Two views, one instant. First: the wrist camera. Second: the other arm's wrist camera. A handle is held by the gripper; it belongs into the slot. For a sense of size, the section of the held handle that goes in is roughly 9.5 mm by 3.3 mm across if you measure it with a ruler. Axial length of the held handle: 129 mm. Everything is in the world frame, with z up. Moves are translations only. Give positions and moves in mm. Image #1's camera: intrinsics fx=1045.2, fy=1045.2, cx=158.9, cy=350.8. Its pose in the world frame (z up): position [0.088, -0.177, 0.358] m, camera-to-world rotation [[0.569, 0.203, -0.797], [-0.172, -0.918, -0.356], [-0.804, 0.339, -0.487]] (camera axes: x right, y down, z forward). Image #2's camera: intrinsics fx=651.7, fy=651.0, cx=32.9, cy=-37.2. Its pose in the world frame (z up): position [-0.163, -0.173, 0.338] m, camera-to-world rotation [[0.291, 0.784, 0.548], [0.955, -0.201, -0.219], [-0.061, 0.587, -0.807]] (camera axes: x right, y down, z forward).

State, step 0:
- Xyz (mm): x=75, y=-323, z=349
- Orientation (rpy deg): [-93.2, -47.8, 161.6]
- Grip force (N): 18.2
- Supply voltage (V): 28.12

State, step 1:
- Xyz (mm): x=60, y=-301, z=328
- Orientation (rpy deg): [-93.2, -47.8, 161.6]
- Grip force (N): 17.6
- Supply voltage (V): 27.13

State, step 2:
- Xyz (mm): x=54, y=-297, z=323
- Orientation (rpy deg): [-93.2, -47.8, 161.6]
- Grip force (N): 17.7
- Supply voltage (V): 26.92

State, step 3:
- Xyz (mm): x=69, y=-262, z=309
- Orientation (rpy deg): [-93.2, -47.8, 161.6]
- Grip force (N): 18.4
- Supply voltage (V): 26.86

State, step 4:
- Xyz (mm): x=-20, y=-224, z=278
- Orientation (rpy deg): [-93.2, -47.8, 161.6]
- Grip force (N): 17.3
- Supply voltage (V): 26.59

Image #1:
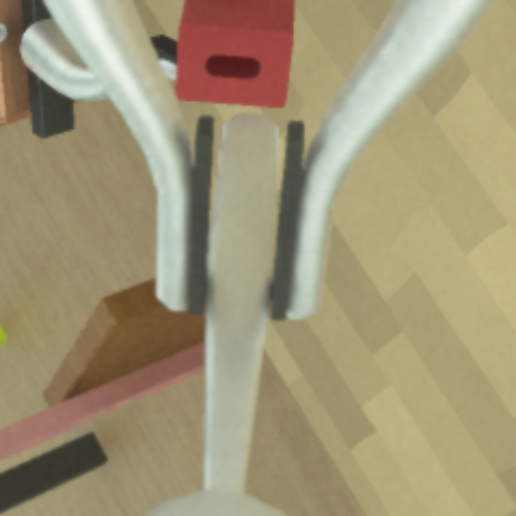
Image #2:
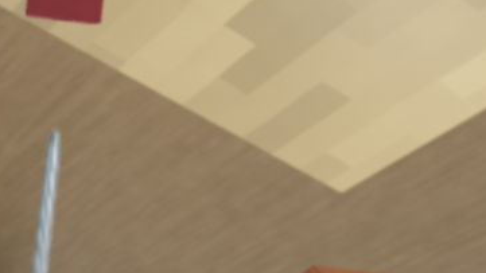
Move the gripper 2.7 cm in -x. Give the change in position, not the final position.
x=-27, y=0, z=0
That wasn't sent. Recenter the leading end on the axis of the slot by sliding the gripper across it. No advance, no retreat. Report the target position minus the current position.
x=-3, y=-1, z=3
